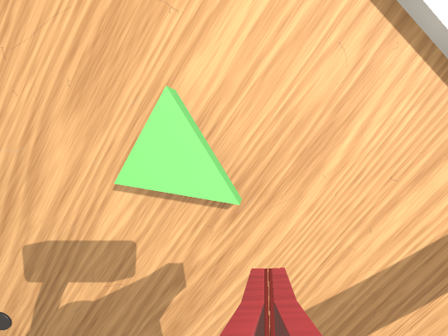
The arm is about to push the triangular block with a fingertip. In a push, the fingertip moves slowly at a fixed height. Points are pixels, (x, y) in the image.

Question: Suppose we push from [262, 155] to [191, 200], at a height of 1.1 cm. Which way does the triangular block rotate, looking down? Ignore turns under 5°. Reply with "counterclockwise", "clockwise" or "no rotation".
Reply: clockwise
